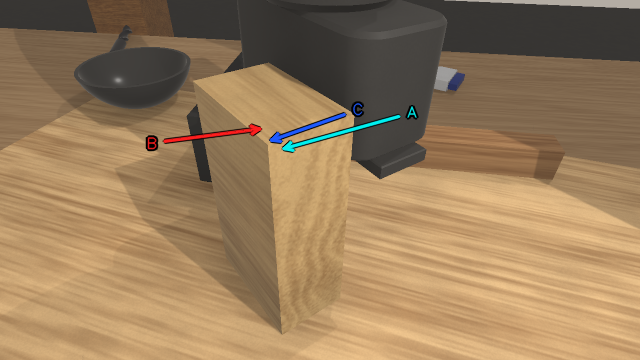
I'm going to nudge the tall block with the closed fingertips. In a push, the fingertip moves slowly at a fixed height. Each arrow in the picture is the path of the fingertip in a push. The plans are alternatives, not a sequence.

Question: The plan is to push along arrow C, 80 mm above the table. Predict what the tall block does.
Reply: It starts to tip over.

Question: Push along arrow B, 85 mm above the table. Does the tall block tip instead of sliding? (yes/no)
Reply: yes
